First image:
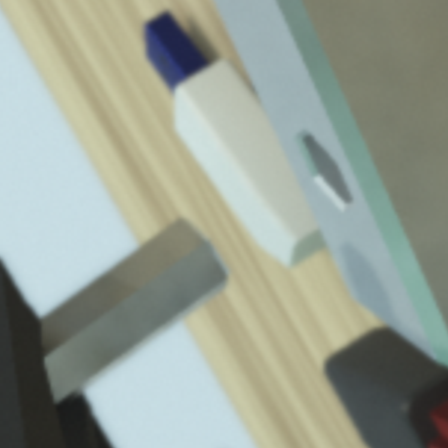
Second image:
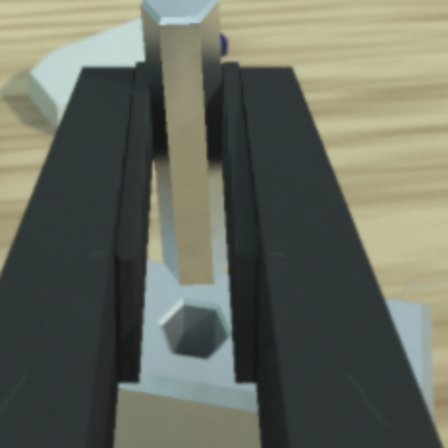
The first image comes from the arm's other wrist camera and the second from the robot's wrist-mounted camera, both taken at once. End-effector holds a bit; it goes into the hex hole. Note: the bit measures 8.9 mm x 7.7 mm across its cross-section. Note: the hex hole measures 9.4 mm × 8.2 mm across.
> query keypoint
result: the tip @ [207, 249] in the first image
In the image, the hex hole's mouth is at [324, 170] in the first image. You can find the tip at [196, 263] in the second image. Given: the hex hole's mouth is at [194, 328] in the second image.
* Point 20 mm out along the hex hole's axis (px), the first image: [159, 272]
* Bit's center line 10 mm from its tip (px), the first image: [127, 307]
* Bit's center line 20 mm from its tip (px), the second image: [189, 153]
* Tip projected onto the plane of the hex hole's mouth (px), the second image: [194, 338]
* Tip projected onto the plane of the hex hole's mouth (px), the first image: [331, 173]
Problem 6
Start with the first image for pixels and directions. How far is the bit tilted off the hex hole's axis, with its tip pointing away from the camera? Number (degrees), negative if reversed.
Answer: 1
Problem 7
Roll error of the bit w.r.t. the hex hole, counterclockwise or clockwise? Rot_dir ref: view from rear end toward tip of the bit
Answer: Counterclockwise
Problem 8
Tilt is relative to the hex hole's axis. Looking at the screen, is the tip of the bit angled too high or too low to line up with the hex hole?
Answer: Too high
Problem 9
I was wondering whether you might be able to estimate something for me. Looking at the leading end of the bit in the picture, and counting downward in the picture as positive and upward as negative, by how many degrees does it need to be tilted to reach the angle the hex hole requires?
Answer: +4°
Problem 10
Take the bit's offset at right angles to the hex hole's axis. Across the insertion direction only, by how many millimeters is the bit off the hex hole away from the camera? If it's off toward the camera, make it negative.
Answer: -1.6 mm
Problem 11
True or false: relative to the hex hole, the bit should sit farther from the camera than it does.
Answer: True
